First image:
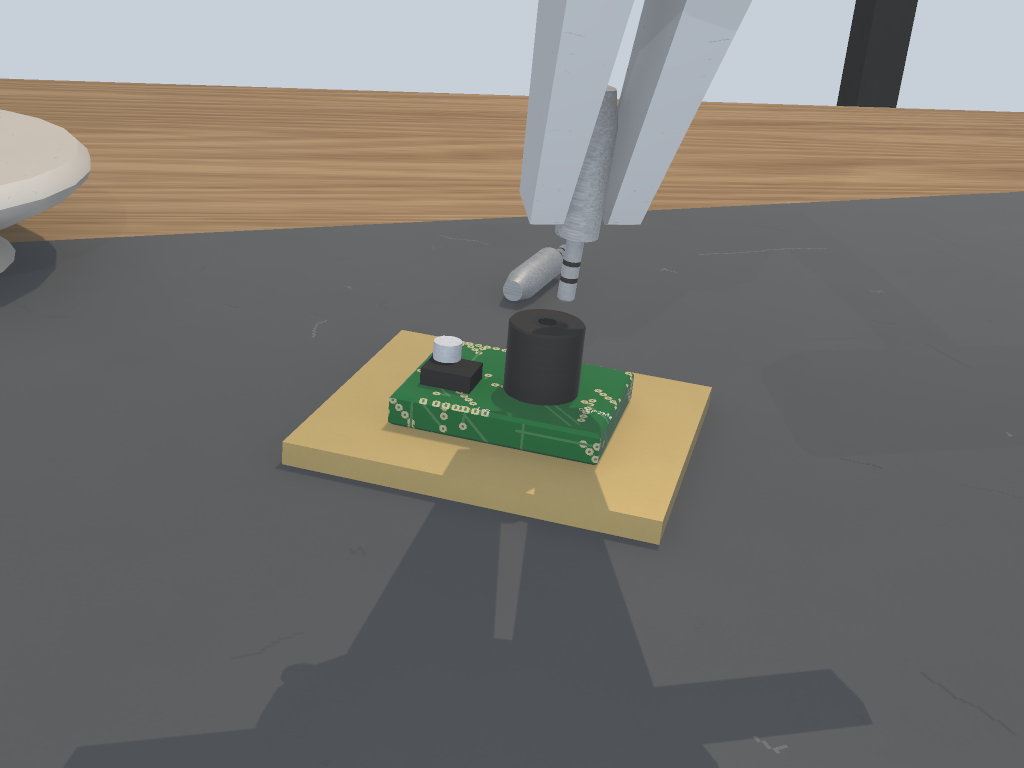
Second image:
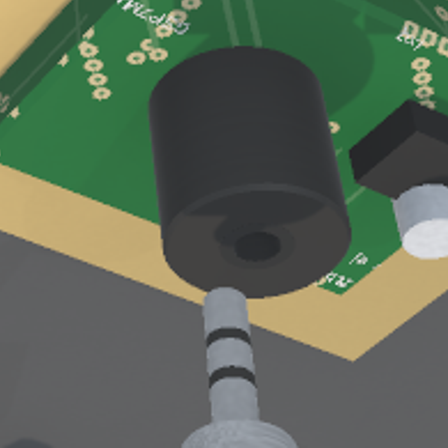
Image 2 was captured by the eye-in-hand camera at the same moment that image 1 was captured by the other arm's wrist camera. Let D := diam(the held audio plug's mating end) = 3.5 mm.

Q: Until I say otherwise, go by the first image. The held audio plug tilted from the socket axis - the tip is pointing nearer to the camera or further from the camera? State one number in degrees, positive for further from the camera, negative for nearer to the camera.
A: 2
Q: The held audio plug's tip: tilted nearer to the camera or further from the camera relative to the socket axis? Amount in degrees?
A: 2° further
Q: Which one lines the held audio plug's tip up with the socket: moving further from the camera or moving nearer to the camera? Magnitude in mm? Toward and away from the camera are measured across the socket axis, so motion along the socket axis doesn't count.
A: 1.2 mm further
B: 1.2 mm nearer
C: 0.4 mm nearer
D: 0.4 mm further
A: B
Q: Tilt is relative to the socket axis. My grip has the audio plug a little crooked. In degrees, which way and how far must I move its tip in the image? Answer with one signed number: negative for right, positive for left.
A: -3°
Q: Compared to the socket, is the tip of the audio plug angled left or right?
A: Left.
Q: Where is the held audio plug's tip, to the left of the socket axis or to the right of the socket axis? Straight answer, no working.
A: right
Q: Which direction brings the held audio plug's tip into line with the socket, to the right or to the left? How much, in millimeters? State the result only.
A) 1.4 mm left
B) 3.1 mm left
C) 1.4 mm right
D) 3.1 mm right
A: B
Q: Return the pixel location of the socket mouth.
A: (547, 322)
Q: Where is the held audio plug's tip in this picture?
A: (565, 299)
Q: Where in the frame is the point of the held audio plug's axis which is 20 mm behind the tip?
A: (581, 205)
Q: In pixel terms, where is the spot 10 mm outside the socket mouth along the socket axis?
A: (552, 275)
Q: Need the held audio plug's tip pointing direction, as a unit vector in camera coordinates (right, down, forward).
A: [-0.14, 0.89, 0.43]
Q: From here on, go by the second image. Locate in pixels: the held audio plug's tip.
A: (224, 296)
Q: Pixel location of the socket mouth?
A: (257, 246)
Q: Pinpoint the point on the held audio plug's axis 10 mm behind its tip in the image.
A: (234, 406)
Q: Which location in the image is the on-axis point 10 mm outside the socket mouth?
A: (274, 354)
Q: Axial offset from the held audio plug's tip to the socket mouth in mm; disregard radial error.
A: 4.7 mm
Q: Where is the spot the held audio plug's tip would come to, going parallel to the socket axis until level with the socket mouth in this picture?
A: (217, 247)
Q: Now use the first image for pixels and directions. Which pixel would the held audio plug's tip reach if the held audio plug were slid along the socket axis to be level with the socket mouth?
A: (563, 321)
